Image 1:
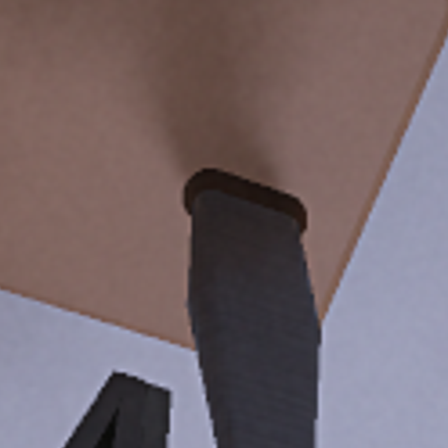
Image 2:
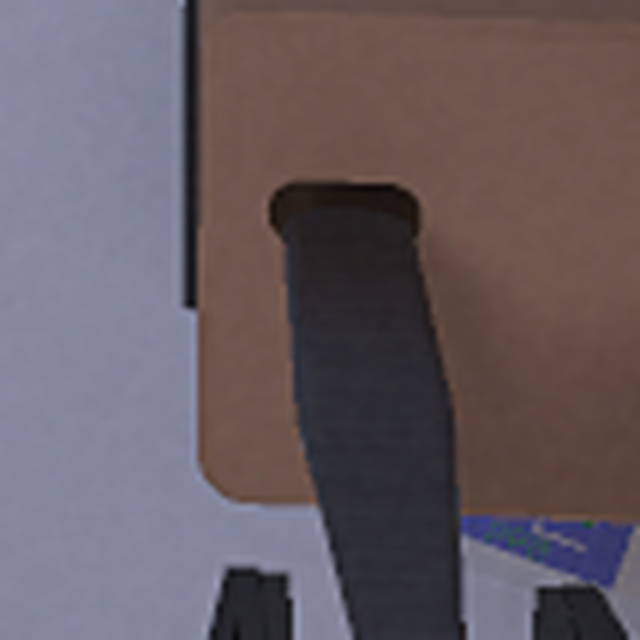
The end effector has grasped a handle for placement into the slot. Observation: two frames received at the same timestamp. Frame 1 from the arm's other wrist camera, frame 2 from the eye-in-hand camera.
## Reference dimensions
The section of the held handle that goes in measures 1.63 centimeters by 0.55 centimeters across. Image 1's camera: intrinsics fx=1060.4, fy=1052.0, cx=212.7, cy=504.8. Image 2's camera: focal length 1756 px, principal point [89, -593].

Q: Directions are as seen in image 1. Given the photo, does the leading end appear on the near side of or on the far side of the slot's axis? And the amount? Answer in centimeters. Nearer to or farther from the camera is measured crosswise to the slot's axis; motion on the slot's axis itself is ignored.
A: 0.00 cm
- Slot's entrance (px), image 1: [245, 209]
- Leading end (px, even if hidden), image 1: [245, 212]
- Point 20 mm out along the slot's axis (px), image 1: [249, 254]
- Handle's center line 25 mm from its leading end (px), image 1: [250, 271]
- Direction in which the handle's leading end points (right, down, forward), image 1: [0.00, -0.54, 0.84]
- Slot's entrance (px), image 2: [345, 215]
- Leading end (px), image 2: [345, 220]
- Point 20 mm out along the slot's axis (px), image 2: [357, 301]
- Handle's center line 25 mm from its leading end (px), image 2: [362, 332]
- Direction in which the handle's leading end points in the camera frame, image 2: [0.07, -0.03, 1.00]
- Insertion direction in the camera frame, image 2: [0.07, -0.03, 1.00]
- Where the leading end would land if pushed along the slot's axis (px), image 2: [345, 215]
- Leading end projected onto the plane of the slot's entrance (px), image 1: [245, 209]
